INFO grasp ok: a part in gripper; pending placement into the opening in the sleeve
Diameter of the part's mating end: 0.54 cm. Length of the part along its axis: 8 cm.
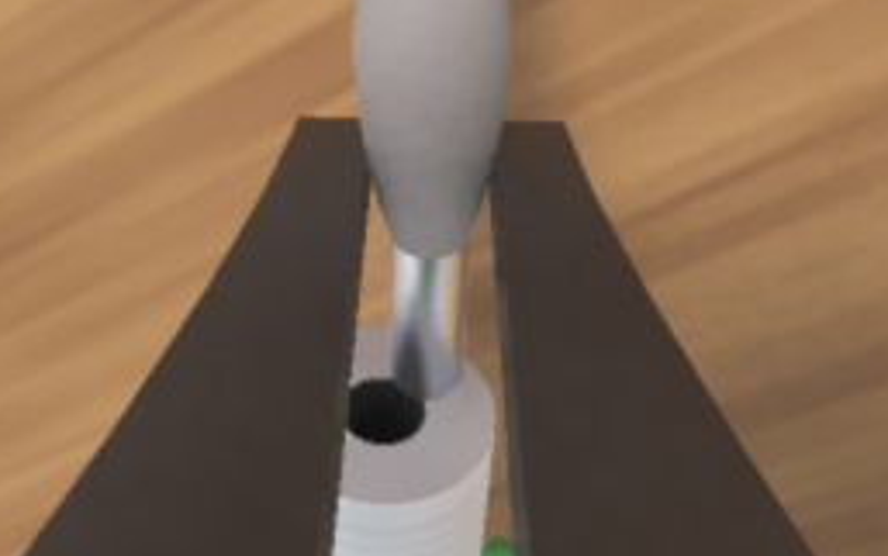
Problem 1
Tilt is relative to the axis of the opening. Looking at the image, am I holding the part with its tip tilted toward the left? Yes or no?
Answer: No
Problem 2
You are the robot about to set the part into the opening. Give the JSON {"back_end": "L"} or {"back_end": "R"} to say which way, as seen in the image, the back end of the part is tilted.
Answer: {"back_end": "L"}
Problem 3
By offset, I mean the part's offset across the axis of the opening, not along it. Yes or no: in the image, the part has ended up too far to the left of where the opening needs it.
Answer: No
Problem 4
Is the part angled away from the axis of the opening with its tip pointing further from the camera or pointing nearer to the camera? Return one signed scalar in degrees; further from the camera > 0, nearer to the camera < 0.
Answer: -3
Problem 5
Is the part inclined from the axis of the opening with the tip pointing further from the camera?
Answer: no
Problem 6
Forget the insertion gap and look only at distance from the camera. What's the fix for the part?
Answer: Move it toward the camera.
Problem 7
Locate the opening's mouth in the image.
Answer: [382, 410]
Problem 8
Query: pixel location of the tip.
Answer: [426, 376]
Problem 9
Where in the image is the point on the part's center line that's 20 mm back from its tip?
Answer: [430, 138]
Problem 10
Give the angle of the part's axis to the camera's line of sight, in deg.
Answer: 47°
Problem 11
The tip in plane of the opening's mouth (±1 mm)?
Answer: yes
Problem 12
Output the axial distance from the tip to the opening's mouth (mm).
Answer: 0.3 mm
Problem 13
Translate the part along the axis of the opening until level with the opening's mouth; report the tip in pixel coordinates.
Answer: [426, 379]
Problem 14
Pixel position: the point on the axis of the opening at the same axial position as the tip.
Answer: [382, 407]
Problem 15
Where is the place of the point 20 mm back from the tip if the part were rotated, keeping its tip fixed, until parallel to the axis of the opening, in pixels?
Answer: [447, 148]
